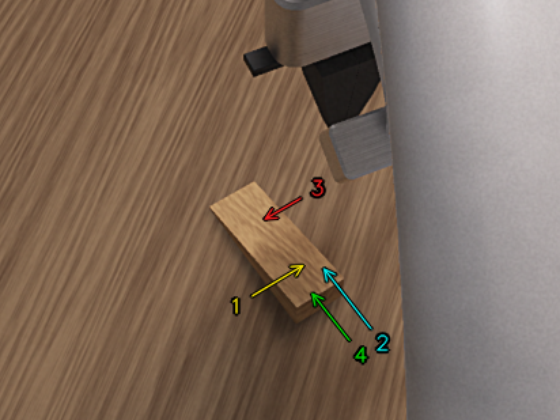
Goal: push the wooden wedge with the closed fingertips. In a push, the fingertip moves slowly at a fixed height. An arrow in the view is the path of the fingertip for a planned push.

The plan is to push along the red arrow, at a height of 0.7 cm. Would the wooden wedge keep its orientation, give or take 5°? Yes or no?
No
